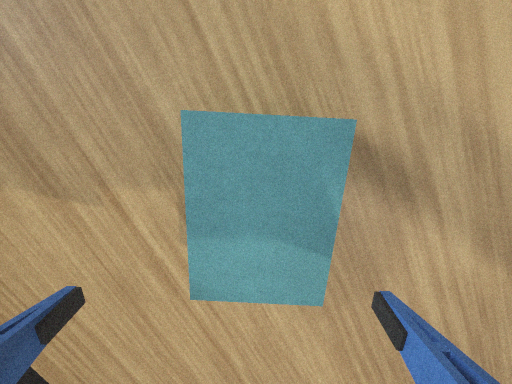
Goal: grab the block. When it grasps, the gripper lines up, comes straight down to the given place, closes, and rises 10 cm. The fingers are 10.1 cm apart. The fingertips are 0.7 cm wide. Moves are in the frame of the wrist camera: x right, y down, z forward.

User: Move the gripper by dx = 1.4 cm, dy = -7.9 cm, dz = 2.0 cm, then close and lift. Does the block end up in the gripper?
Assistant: No.

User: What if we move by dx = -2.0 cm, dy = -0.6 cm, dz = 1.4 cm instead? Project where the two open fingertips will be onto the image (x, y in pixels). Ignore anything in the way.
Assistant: (62, 264) and (305, 268)
